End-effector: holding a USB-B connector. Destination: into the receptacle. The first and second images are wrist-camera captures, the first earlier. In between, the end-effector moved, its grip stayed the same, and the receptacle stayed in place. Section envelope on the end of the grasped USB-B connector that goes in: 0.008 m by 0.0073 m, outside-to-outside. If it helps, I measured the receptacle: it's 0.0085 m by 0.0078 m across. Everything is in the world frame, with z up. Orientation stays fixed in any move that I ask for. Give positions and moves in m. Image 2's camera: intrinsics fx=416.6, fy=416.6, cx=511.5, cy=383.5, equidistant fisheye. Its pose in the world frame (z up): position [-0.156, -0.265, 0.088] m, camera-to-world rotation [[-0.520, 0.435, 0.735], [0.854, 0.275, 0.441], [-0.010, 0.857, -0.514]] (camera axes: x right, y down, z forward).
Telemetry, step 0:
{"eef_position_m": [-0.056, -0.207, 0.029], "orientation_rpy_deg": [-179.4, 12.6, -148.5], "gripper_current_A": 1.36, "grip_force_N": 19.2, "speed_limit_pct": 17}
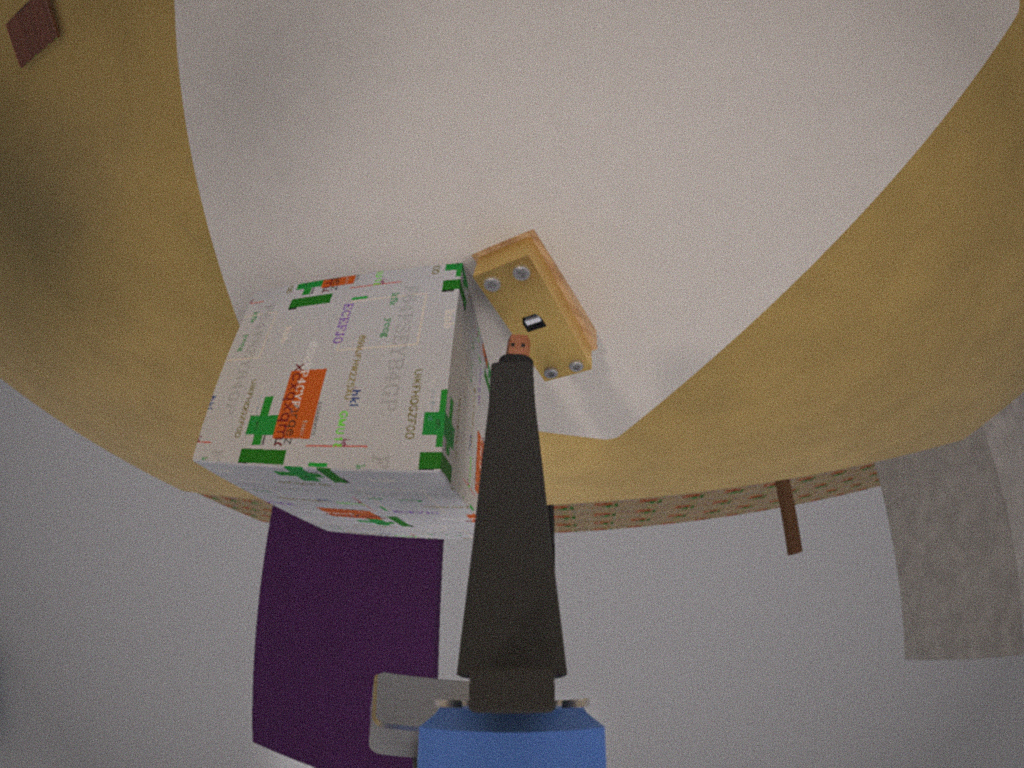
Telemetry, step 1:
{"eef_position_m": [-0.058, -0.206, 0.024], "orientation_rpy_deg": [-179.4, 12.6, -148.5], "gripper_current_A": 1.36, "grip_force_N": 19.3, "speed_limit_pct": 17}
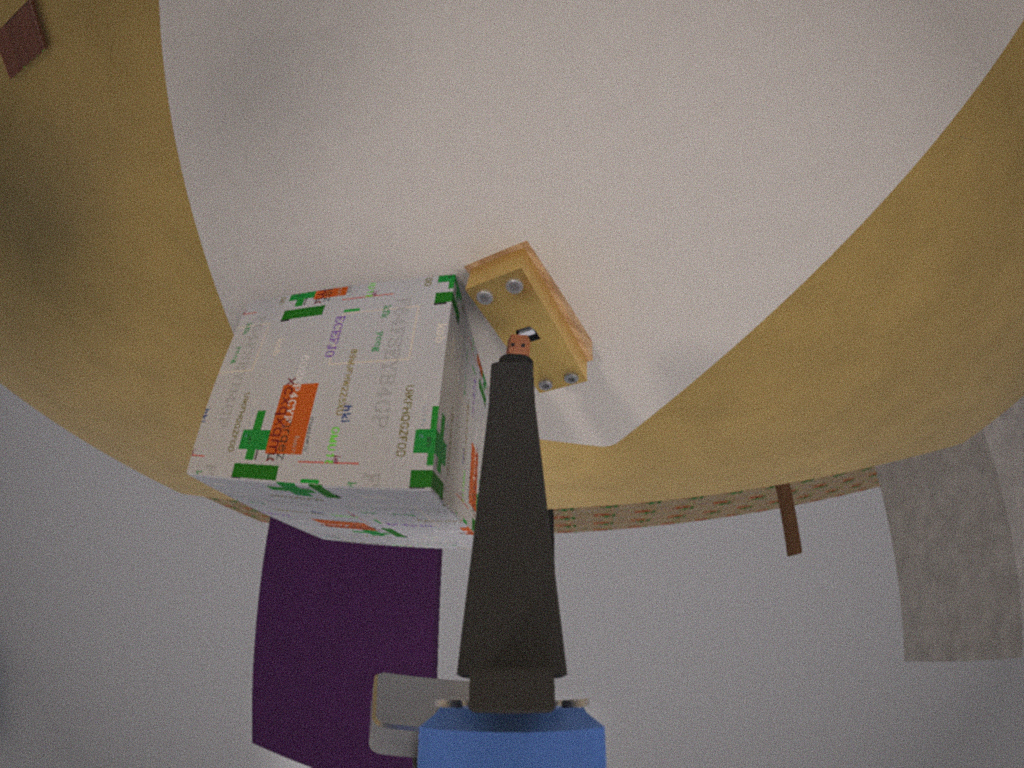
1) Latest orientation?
[-179.4, 12.6, -148.5]
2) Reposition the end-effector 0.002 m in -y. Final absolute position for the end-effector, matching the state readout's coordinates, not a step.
[-0.058, -0.208, 0.024]
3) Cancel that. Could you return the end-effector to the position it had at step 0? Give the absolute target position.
[-0.056, -0.207, 0.029]
